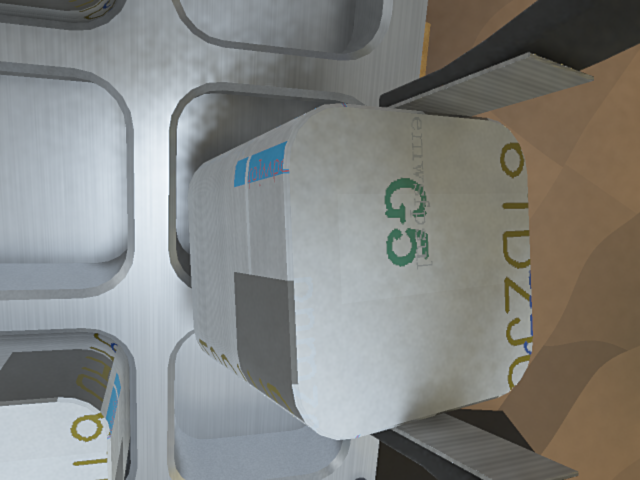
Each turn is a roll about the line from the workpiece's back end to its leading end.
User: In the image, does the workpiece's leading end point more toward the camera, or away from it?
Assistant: away

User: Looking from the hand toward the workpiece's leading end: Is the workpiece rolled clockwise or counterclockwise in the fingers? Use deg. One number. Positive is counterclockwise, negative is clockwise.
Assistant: 7

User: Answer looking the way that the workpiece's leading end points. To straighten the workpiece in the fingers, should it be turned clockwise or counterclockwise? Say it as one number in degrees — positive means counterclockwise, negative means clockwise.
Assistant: -7

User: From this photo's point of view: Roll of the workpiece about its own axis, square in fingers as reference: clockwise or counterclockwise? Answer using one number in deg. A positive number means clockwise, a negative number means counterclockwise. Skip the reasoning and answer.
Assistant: -7

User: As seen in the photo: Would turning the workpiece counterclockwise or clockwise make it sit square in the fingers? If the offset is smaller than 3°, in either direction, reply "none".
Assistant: clockwise
